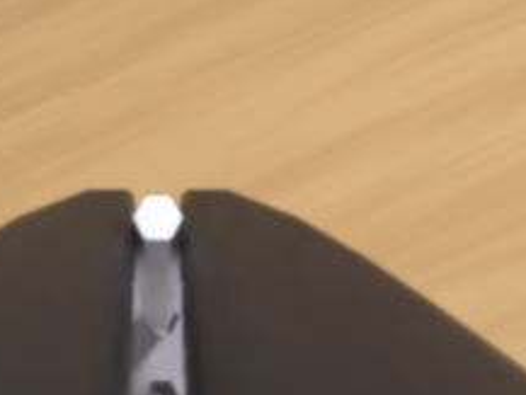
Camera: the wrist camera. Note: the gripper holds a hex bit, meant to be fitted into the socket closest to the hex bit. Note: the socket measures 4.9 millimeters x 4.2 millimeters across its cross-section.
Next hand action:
Tilt the hex bit's tail end 9° to the left and 2° toward the top of the picture, pivoting on its tip. Then slide it straight in.
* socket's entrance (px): (161, 317)
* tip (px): (157, 313)
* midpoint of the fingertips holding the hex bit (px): (157, 240)
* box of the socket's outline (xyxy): [144, 300, 178, 335]
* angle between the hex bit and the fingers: 33°
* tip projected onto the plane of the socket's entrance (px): (161, 317)
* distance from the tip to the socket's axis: 0 mm
